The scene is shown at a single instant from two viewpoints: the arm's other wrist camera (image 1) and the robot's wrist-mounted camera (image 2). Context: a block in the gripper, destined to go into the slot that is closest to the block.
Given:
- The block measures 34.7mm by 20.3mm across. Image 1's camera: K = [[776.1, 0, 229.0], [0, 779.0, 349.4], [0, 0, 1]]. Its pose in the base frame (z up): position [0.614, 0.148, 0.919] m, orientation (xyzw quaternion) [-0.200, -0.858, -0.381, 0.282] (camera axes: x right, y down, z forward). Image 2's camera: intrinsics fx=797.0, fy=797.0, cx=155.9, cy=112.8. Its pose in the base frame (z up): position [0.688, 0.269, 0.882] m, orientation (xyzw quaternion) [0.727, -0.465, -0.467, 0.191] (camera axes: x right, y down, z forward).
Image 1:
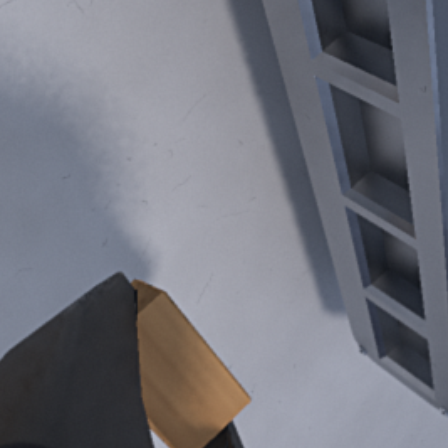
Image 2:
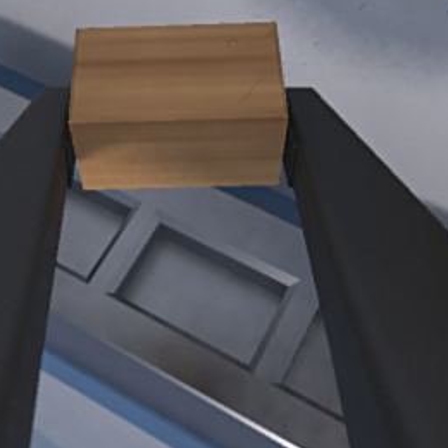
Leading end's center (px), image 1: (194, 337)
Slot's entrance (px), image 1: (367, 161)
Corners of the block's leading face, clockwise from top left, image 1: (139, 279), (165, 291), (250, 396), (218, 376)
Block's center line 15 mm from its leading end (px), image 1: (147, 380)
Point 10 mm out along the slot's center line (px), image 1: (339, 187)
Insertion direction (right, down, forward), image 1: [0.72, -0.67, 0.18]
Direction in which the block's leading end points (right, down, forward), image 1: [0.72, -0.67, 0.16]
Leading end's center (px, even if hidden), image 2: (179, 142)
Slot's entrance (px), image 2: (201, 286)
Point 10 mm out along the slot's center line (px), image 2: (201, 269)
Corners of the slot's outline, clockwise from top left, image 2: (159, 218), (289, 283), (248, 362), (113, 289)
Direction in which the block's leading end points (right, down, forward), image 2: [0.05, 0.59, 0.80]
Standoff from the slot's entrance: 60.6 mm
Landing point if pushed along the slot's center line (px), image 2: (183, 277)
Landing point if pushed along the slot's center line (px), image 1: (371, 176)
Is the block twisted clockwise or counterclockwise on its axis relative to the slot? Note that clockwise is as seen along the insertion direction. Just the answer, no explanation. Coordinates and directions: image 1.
Counterclockwise
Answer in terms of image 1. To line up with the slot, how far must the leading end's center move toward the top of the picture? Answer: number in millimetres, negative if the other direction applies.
3.2
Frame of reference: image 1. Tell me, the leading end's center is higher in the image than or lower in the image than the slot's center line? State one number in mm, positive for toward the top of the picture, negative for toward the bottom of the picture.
-3.2
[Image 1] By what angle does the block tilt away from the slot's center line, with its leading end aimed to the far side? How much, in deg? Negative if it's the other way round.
-1
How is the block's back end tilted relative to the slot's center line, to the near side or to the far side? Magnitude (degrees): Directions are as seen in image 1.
Far side, 1°
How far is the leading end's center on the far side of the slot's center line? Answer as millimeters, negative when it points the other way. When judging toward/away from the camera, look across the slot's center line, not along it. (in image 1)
3.9
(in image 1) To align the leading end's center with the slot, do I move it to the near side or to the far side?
Near side
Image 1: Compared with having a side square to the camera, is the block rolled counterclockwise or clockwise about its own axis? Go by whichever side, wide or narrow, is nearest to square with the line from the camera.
Clockwise
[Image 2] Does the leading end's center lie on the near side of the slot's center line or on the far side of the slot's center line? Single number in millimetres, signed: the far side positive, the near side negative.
2.2
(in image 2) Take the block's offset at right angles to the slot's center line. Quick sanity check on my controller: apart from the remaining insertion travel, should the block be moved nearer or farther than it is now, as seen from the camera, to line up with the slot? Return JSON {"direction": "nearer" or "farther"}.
{"direction": "nearer"}
